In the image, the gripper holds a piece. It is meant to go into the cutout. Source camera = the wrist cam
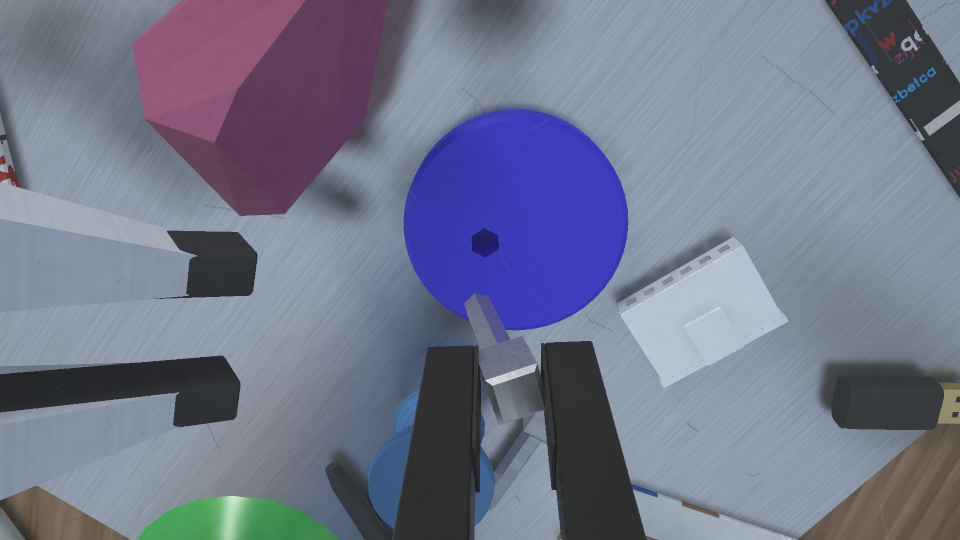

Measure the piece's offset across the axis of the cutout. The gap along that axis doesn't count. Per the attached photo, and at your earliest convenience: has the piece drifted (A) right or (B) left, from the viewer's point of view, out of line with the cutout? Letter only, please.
B
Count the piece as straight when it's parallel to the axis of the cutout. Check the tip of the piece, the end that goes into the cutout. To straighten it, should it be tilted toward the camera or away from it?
Toward the camera
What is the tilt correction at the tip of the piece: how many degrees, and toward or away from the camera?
2° toward the camera
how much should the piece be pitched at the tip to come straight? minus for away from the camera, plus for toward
+2°
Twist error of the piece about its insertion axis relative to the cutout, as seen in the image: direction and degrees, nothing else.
counterclockwise 12°
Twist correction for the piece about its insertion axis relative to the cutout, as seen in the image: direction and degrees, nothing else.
clockwise 12°
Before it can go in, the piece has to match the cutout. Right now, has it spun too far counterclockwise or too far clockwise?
counterclockwise
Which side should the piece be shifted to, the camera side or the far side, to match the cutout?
The camera side, 8.2 mm.
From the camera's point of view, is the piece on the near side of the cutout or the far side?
The far side.
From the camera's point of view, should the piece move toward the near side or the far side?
Toward the near side.
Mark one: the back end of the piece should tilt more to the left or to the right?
left
